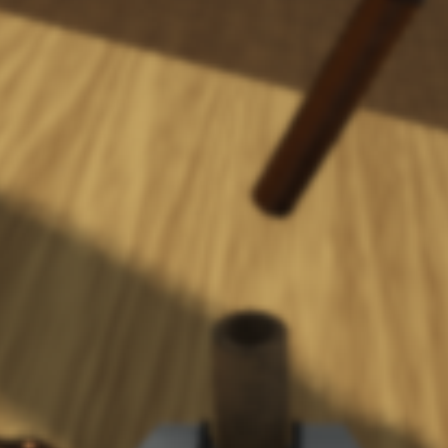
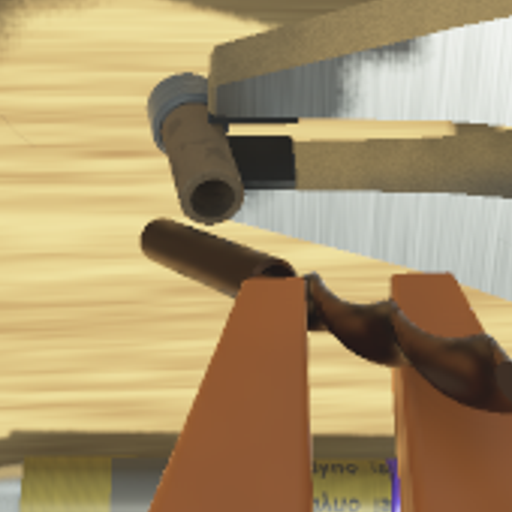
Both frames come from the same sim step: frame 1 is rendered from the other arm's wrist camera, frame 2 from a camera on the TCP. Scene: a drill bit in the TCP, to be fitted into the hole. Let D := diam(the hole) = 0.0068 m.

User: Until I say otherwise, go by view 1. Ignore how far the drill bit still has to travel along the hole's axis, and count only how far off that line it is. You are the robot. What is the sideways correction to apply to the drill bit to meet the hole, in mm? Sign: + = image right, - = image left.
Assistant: -3 mm

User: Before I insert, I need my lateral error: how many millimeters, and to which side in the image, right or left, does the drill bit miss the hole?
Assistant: 3 mm, right

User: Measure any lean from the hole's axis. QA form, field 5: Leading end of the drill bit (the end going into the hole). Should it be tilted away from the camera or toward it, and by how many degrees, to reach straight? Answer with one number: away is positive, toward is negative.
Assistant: -16°

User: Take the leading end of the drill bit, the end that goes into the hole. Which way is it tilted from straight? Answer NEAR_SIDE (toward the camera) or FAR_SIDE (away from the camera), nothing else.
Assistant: FAR_SIDE

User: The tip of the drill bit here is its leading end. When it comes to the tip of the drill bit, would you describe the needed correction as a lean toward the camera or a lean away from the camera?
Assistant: Toward

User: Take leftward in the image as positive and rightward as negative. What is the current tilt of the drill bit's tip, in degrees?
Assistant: 22°

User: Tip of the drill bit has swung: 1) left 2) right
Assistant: 1

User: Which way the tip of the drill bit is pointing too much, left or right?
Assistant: It points too much to the left.

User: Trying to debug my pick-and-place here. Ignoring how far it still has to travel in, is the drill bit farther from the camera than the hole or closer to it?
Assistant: Farther
